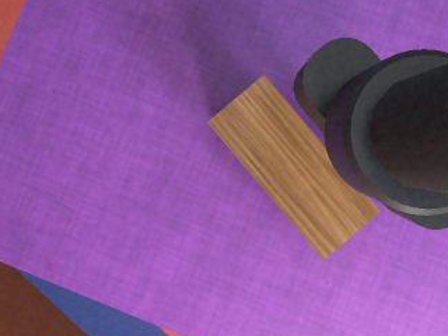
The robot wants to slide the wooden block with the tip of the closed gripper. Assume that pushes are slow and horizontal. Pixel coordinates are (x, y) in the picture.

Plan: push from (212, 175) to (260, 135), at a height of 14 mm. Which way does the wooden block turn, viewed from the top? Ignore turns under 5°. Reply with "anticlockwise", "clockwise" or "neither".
clockwise
